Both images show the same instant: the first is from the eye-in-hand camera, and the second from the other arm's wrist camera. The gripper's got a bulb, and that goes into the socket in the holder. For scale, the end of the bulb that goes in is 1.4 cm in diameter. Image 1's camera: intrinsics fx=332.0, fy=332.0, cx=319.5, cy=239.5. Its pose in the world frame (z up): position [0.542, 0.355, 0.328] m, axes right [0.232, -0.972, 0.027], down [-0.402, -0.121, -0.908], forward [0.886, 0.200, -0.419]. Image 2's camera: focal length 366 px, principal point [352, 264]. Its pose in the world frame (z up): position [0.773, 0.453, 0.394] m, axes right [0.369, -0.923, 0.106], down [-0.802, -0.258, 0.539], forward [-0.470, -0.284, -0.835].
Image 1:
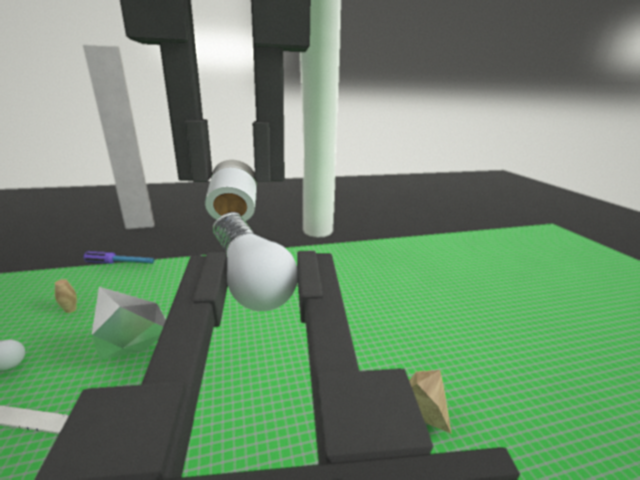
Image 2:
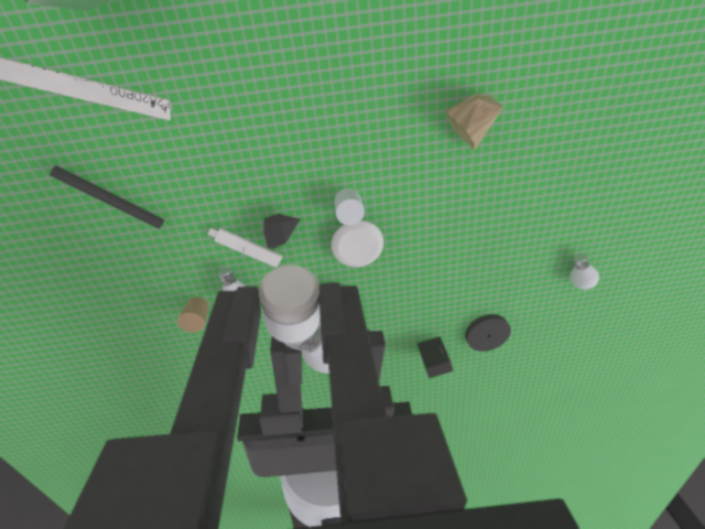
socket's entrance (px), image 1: [230, 206]
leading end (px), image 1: [227, 223]
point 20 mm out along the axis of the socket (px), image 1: [225, 236]
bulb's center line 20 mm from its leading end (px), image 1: [249, 256]
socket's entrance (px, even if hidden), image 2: [292, 318]
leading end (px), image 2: [293, 331]
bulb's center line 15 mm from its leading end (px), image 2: [311, 338]
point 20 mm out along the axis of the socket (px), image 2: [295, 339]
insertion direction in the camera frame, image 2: [0.07, -0.60, -0.79]
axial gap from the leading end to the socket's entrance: 11.9 mm
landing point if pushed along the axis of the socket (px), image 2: [292, 318]
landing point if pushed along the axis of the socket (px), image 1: [229, 206]

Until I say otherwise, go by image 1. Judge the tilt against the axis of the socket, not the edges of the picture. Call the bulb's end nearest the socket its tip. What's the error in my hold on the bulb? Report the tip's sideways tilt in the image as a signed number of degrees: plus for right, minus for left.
-33°

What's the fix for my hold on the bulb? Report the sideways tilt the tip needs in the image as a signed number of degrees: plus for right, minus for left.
33°

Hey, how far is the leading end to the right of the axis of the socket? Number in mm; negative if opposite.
-0.3

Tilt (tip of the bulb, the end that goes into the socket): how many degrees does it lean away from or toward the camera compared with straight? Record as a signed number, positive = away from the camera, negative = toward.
-2°

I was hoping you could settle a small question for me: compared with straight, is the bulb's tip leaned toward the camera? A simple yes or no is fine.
Yes

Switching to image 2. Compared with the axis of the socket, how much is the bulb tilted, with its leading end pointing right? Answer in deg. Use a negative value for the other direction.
-32

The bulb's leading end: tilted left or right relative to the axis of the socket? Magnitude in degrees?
32° left
